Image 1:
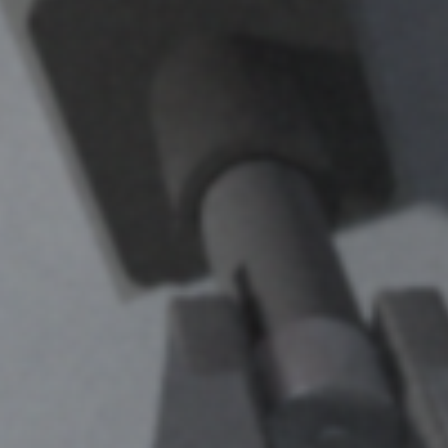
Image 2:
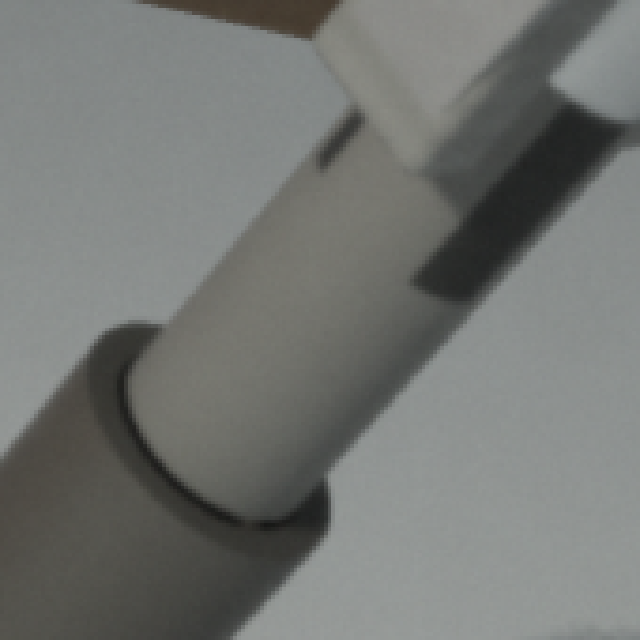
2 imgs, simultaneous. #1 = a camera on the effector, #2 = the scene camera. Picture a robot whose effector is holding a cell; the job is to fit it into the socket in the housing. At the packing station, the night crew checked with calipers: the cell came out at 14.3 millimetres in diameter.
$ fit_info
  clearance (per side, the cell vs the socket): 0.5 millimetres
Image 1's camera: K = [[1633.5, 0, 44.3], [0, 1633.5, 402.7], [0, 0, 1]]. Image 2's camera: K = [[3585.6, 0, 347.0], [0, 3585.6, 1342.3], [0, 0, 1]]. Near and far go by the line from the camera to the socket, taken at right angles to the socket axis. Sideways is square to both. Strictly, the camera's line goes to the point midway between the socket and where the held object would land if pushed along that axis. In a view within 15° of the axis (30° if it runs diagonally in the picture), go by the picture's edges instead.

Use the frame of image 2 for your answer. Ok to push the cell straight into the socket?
Yes. It's lined up and straight, so slide it straight in.
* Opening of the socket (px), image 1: (258, 212)
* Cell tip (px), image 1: (259, 212)
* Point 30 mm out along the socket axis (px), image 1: (299, 338)
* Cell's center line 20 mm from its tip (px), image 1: (284, 293)
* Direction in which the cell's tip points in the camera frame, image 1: [-0.03, -0.54, 0.84]
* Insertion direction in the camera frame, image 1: [-0.03, -0.54, 0.84]
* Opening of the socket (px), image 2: (211, 440)
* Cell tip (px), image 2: (213, 438)
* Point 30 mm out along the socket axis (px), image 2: (486, 125)
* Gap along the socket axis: 0.2 mm
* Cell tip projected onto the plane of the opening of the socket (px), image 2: (212, 440)
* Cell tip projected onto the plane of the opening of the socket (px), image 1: (258, 212)
